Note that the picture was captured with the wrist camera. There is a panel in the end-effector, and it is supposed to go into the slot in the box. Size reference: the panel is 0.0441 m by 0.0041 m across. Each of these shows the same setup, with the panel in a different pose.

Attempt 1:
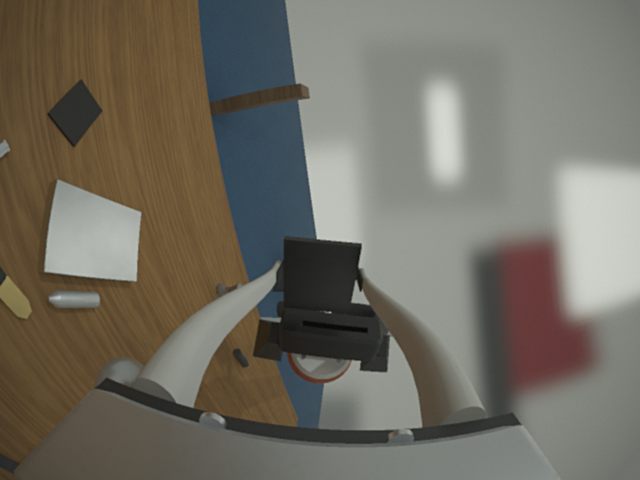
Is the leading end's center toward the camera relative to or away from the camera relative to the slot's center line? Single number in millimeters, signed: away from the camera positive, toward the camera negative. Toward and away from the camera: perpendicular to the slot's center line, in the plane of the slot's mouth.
4.5

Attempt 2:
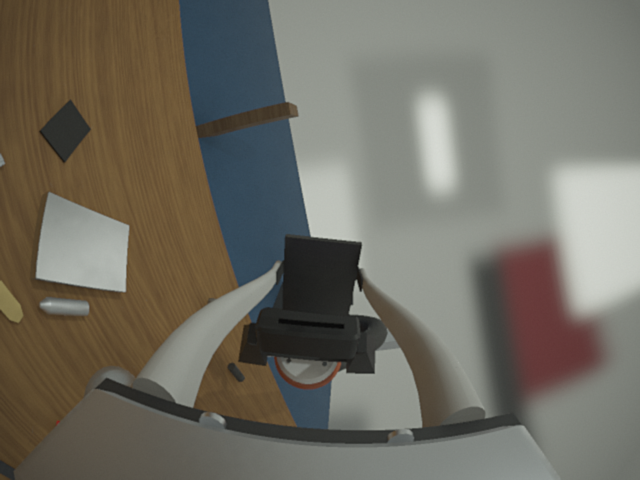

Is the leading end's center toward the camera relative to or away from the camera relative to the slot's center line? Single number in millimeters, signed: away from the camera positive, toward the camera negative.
1.6

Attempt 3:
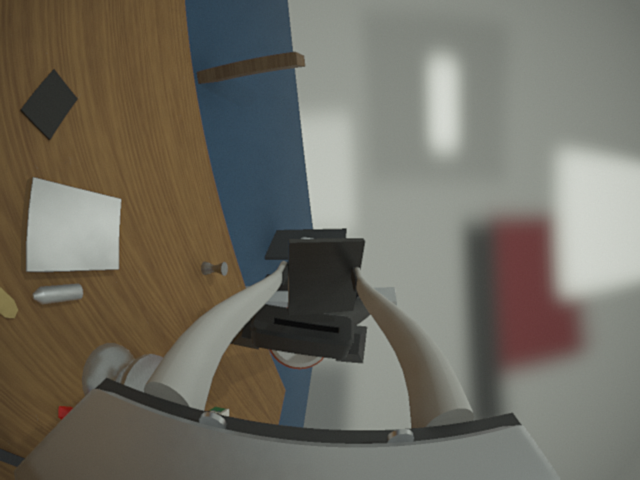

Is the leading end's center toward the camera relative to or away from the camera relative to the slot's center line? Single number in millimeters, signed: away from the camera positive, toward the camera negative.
5.9

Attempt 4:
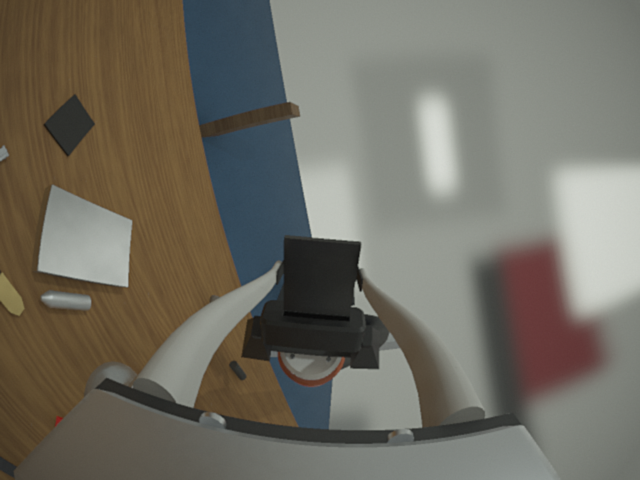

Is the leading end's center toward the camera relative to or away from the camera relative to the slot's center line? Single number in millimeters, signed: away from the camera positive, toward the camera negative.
0.0

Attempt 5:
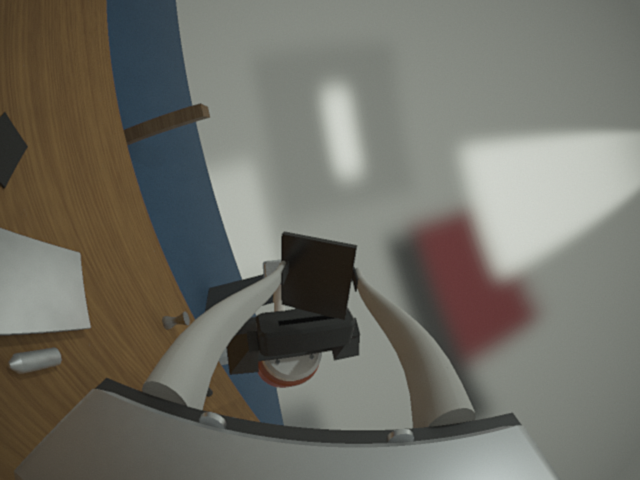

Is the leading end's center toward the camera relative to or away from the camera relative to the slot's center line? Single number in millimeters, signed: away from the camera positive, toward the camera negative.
-7.0

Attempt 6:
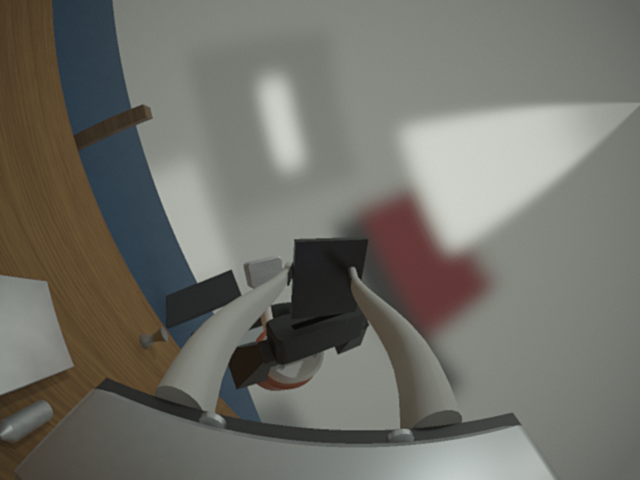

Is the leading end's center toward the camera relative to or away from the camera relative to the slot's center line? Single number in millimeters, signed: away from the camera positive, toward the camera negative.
-4.3

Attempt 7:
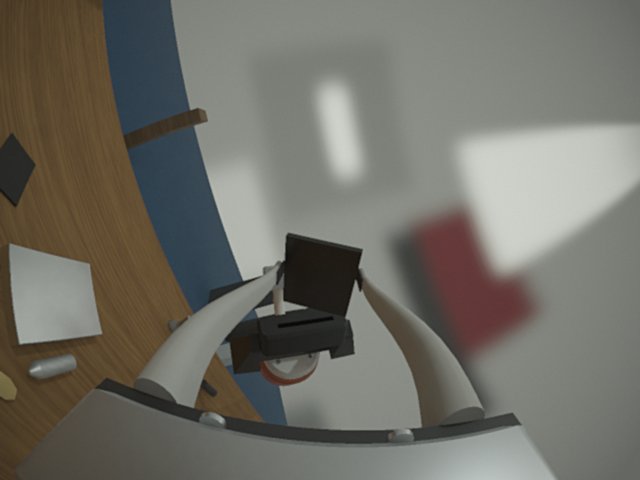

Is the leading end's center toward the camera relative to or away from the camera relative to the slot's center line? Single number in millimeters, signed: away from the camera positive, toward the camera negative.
-16.1

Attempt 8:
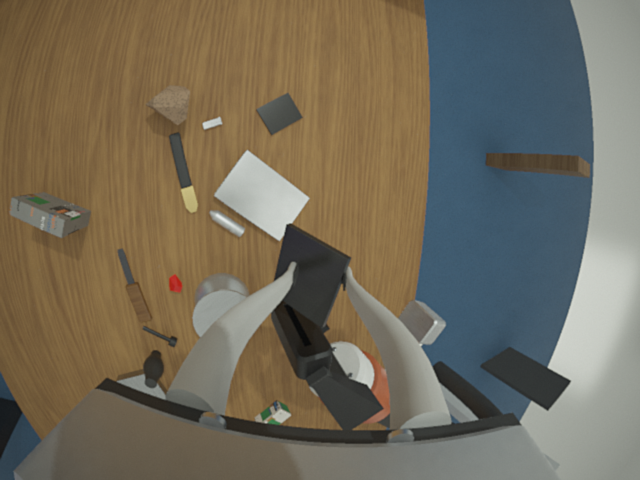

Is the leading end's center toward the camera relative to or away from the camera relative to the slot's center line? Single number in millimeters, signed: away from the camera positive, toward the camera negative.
-2.9
